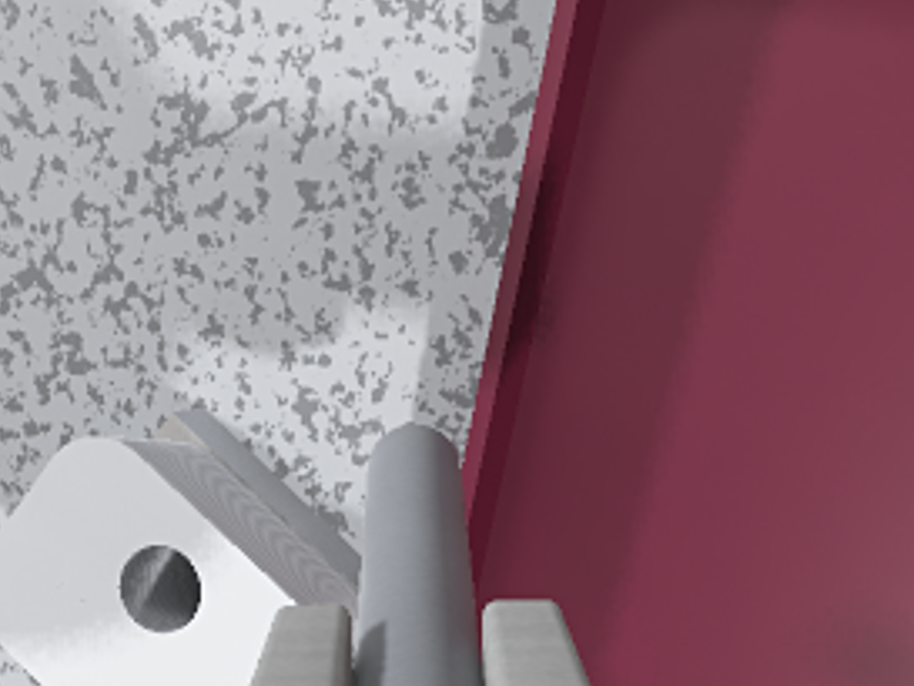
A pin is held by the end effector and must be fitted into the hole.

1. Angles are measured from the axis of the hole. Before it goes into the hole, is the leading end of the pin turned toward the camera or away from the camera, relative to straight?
away
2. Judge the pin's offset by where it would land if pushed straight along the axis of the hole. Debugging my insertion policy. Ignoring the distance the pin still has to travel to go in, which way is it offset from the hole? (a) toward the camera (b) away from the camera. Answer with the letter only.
a
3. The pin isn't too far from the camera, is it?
No, it isn't.
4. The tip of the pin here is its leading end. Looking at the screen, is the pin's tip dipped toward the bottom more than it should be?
No
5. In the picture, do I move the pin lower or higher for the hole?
Move it lower in the picture.
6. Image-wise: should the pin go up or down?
Down
